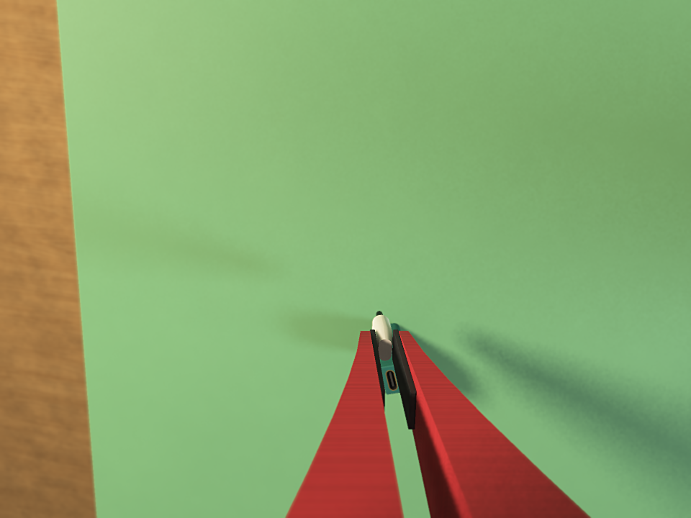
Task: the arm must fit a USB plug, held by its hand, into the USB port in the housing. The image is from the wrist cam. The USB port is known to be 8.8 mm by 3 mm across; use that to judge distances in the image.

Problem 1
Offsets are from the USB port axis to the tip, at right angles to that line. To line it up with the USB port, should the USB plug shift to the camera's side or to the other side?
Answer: the other side
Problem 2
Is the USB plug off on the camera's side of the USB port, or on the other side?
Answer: the camera's side
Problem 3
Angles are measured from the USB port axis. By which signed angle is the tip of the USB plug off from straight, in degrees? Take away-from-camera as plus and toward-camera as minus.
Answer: +2°
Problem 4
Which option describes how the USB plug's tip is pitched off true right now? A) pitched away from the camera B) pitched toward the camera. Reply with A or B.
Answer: A
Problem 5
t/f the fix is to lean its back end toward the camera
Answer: false
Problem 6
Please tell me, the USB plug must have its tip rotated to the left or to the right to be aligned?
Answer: To the right.
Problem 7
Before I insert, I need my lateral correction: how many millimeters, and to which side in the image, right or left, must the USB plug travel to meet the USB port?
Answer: 5 mm, right
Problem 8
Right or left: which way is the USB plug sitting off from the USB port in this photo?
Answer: left
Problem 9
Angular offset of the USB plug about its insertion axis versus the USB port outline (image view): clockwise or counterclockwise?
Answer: clockwise
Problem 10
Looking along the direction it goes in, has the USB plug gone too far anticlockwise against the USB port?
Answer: No
